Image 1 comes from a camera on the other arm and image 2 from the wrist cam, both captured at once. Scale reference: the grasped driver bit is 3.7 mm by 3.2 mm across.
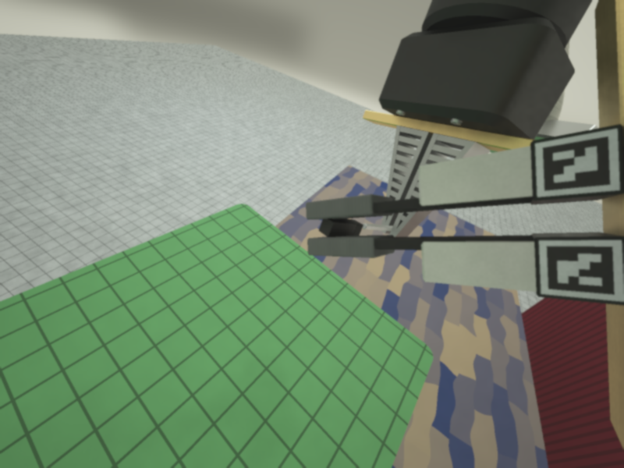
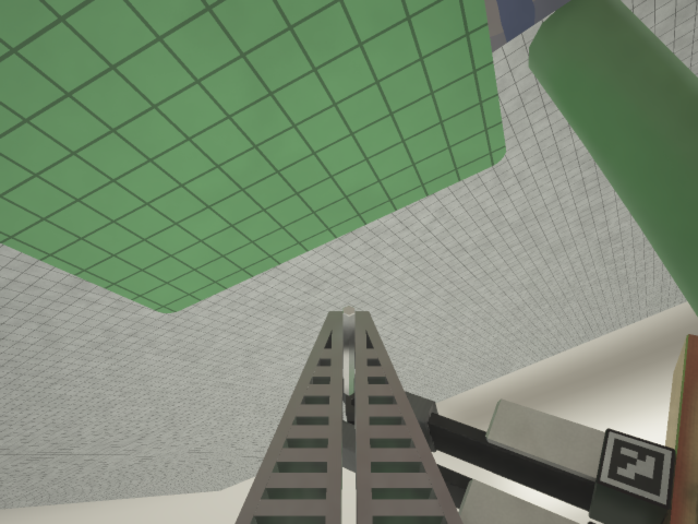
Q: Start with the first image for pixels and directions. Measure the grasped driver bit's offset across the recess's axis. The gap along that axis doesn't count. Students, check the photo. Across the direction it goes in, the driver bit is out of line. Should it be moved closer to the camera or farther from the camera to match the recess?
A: Closer
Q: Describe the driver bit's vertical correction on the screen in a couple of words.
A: Move it down
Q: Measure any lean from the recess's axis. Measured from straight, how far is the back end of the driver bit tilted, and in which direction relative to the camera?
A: 6°, toward the camera
